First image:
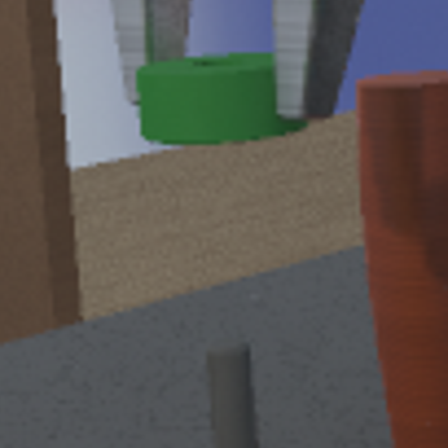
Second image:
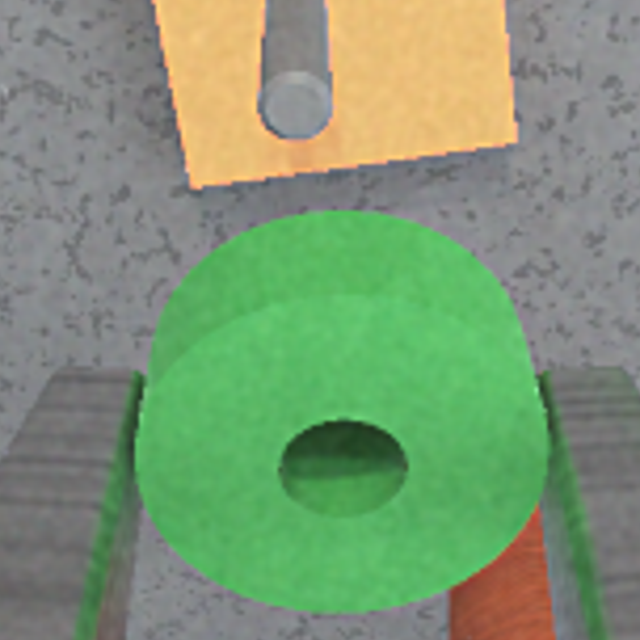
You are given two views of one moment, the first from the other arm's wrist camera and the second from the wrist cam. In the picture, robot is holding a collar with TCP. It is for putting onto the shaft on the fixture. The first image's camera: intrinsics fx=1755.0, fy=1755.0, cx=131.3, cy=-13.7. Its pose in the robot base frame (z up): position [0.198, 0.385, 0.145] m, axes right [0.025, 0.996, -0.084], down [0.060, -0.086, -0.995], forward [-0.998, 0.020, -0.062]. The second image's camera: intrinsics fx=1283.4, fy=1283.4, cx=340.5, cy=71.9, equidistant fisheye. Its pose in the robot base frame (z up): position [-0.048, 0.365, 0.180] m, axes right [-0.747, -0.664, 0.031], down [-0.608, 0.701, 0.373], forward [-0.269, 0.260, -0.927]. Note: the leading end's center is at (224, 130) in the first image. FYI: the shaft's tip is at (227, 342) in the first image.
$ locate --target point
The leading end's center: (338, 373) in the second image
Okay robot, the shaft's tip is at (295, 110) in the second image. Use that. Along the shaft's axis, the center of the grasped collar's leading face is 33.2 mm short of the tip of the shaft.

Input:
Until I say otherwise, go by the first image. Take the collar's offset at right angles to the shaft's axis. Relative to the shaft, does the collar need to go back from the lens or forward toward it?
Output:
Forward toward the lens, 6.8 mm.
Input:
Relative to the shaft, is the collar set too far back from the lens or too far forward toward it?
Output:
Too far back from the lens, 6.8 mm.
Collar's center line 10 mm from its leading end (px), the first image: (219, 70)
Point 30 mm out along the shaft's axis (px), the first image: (212, 158)
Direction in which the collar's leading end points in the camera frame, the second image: [-0.03, -0.37, 0.93]
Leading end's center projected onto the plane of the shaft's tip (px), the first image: (241, 330)
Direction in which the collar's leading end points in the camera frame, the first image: [0.08, 0.99, 0.06]
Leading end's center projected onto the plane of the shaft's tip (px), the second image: (328, 172)
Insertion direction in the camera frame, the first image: [0.08, 0.99, 0.06]
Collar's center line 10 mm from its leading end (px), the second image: (342, 459)
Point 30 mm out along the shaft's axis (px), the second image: (294, 275)
